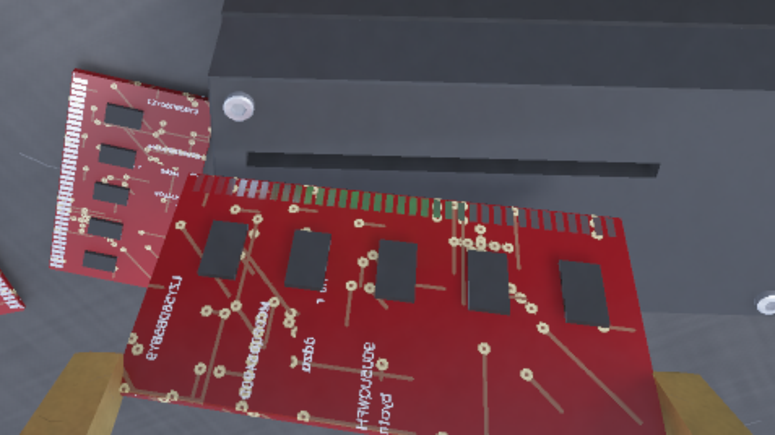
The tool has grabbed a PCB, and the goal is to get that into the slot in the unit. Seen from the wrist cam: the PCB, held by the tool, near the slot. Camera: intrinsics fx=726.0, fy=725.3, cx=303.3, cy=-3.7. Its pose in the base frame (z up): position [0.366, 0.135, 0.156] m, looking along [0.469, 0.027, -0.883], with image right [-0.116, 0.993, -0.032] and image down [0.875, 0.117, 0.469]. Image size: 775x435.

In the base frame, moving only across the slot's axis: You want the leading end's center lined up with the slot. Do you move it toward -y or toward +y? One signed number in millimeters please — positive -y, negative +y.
-11.3

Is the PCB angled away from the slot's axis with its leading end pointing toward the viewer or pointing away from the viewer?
toward

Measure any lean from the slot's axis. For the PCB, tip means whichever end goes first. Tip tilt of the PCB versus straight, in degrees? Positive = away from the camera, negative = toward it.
-8°

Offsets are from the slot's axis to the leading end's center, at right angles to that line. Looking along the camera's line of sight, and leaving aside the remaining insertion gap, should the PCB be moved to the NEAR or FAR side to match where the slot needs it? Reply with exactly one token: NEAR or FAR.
FAR

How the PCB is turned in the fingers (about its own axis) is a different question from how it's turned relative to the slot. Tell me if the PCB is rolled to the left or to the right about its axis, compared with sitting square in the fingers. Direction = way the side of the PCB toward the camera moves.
left

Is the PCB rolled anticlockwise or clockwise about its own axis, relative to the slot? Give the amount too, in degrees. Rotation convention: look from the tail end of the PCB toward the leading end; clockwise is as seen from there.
anticlockwise, 2°

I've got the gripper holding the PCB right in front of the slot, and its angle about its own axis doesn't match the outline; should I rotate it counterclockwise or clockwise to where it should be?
Rotate it 2° clockwise.

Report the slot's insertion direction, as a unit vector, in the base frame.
[0.00, 0.00, -1.00]

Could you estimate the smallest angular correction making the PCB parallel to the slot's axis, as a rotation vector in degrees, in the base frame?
[-6, -11, 0]

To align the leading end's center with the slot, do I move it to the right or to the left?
right

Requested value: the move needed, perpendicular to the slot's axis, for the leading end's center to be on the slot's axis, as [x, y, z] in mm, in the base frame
[-0.4, 11.3, 0.0]

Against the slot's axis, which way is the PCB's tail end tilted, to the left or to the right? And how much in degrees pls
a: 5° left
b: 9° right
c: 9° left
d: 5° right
c

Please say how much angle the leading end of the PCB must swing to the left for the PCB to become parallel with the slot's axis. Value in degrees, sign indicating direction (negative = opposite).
9

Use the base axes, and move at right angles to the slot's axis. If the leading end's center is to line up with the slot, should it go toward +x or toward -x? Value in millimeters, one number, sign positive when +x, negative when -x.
-0.4
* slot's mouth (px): (451, 165)
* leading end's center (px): (394, 196)
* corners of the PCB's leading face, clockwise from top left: (197, 173), (611, 216), (609, 222), (198, 178)
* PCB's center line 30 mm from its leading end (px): (380, 370)
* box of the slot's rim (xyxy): [246, 151, 660, 178]
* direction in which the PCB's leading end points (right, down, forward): [0.16, -0.61, 0.78]
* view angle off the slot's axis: 42°
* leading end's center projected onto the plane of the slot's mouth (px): (390, 159)
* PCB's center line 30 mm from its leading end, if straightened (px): (412, 351)
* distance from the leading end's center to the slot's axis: 11.3 mm
